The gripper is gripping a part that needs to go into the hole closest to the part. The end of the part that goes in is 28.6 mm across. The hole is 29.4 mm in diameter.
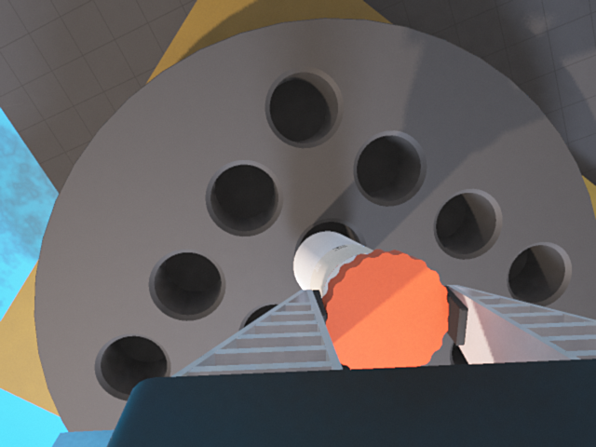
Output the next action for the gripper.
Swing the part's tail end 3° left and 5° down in the image, pivoting on its tip. Shift the part 4.0 mm right and 1.5 mm up in the image. Then slide it straight in.
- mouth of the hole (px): (331, 254)
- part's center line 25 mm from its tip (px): (341, 277)
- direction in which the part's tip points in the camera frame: [-0.17, -0.11, 0.98]
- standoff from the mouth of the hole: 10.0 mm
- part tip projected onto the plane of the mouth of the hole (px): (322, 257)
